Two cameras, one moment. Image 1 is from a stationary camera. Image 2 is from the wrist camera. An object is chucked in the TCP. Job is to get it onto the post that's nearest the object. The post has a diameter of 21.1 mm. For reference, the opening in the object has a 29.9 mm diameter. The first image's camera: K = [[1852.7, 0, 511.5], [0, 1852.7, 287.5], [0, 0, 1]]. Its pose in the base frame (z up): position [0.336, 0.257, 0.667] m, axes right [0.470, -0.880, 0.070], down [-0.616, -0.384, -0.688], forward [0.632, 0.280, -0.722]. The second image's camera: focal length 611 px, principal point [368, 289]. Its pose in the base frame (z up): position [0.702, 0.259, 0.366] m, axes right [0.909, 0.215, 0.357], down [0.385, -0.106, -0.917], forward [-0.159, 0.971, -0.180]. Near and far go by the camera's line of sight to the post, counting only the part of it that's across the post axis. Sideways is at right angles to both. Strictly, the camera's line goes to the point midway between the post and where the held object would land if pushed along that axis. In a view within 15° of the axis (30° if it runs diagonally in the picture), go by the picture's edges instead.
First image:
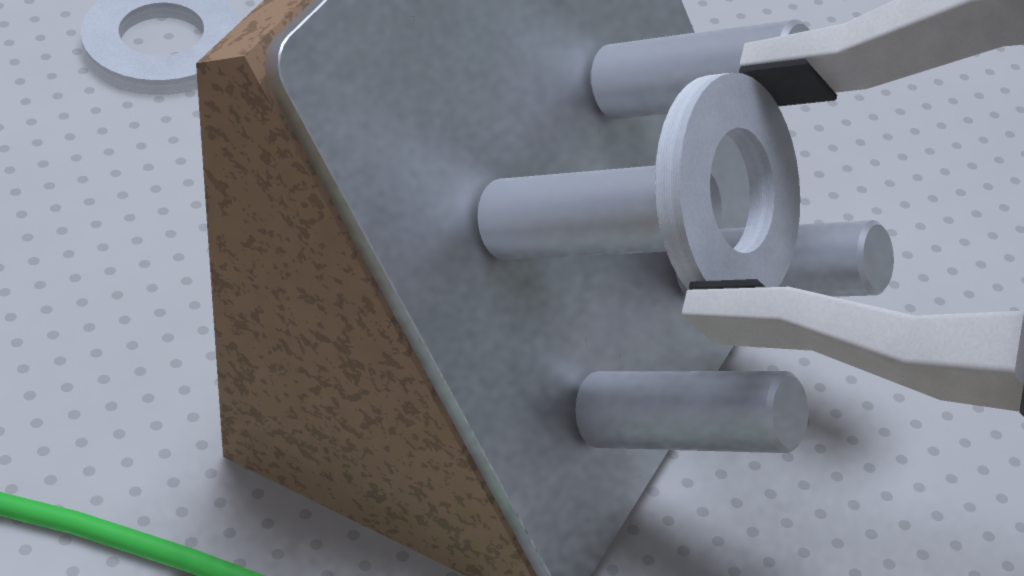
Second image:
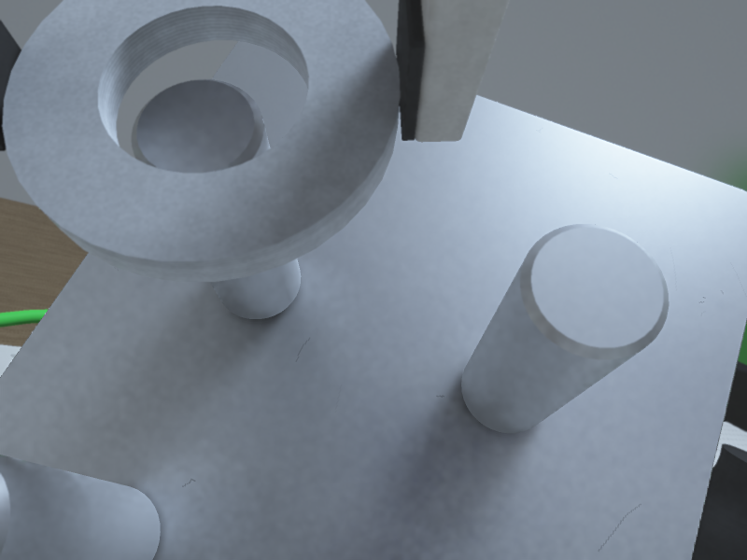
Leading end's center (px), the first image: [718, 192]
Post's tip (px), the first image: [701, 205]
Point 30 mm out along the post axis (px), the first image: [812, 198]
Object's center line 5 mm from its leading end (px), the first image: [736, 190]
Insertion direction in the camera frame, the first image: [-0.79, 0.03, 0.62]
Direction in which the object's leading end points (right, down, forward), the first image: [-0.79, 0.03, 0.61]
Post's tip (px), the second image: [195, 126]
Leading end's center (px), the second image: [215, 115]
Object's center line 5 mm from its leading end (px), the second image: [207, 92]
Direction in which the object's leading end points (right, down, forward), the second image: [0.00, 0.38, 0.92]
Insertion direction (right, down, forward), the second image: [0.00, 0.39, 0.92]
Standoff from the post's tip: 3.4 mm
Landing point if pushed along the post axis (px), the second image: [220, 128]
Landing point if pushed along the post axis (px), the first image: [706, 192]
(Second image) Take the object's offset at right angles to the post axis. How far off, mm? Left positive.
-3.4 mm
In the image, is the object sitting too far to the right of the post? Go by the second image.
Yes
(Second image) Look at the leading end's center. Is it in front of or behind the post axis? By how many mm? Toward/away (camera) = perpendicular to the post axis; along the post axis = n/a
2.0 mm in front
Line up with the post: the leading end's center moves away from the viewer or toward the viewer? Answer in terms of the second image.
Away
